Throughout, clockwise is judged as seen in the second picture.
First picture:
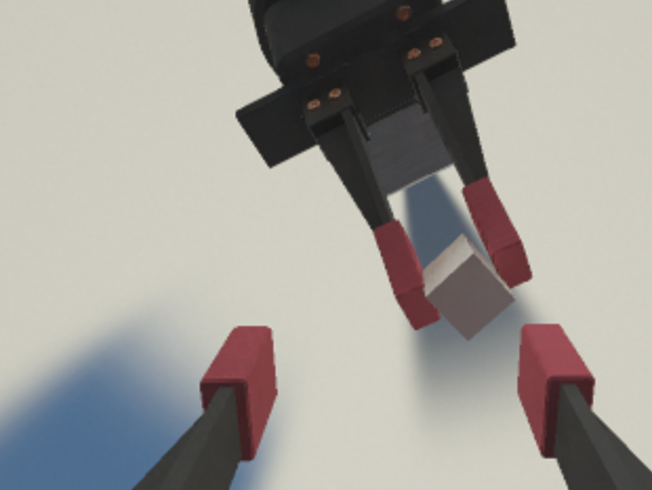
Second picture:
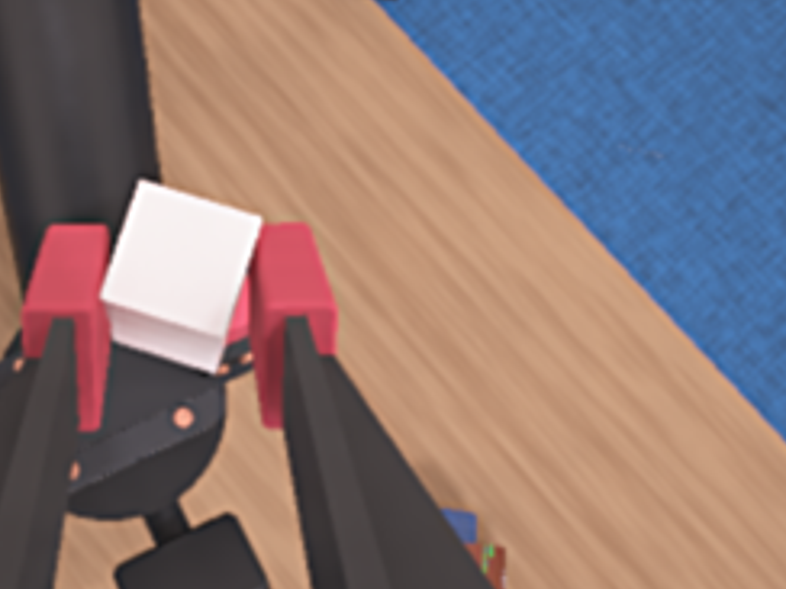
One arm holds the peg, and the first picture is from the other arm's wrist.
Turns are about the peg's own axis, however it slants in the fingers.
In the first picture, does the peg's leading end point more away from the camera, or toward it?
toward
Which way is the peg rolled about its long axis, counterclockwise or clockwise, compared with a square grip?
clockwise
